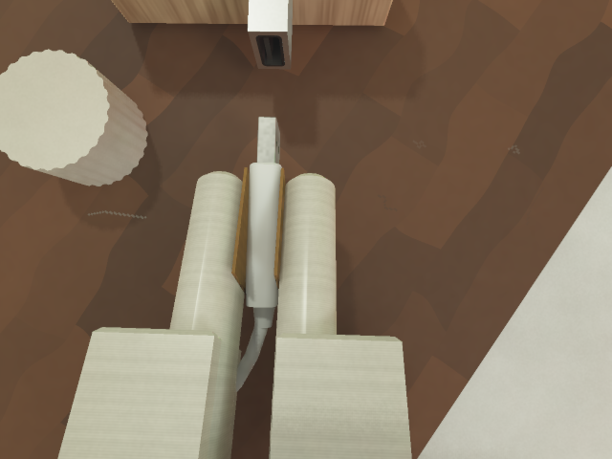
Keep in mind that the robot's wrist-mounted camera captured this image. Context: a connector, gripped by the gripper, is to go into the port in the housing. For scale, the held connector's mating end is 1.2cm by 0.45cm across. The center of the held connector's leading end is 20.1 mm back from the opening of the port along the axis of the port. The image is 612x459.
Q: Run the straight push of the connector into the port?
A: Yes. It's lined up and straight, so guide it straight in.
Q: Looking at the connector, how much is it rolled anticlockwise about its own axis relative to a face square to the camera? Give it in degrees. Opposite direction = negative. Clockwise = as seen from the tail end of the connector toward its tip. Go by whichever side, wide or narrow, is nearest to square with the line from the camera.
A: 7
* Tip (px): [270, 125]
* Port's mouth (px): [271, 51]
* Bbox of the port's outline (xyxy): [258, 37, 282, 64]
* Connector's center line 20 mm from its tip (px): [267, 200]
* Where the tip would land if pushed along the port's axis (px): [272, 51]
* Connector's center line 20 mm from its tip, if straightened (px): [267, 200]
